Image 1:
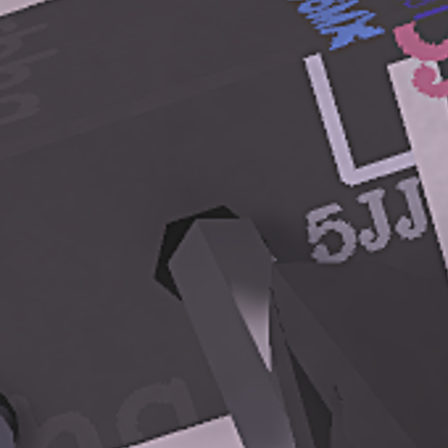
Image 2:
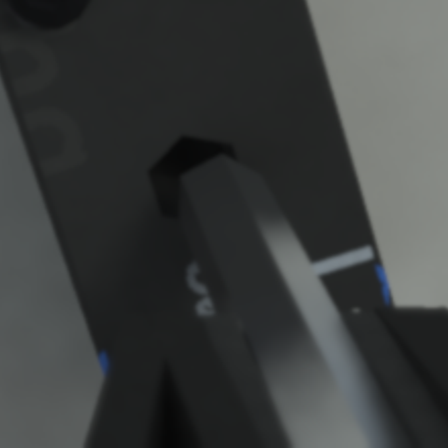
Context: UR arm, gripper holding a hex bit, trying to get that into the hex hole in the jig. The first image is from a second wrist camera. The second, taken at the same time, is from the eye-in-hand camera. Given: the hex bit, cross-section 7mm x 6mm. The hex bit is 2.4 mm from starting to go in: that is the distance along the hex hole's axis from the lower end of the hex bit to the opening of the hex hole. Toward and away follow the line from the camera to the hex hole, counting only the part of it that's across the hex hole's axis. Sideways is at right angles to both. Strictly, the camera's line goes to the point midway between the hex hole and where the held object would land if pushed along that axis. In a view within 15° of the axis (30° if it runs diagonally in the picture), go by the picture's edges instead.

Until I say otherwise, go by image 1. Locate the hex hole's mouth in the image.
[210, 259]

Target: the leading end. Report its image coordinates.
[220, 259]

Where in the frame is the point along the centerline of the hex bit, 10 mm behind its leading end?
[258, 337]

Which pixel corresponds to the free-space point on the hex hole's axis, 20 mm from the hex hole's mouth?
[288, 424]

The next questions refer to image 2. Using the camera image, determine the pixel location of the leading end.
[218, 194]

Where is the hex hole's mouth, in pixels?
[196, 180]

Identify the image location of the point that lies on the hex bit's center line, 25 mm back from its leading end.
[310, 391]

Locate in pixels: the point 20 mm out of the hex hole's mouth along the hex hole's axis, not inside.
[265, 316]

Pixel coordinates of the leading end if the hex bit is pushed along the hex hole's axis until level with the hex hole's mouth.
[211, 181]

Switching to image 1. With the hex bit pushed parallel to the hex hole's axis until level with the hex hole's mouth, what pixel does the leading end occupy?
[212, 243]

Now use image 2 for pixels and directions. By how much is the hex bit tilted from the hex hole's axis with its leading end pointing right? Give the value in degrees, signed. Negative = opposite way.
+1

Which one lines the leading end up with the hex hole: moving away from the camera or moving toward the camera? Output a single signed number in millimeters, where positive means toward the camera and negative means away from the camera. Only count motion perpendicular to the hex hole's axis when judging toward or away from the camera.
+0.6

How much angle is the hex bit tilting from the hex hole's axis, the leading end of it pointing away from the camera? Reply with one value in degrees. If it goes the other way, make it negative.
0

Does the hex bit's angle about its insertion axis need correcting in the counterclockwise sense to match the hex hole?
Yes.

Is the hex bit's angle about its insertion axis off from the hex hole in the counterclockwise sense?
No.

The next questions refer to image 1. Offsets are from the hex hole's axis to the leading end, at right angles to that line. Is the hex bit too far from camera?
No

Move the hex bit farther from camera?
Yes

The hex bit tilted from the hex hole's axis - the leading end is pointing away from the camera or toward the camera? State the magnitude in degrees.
toward, 1°
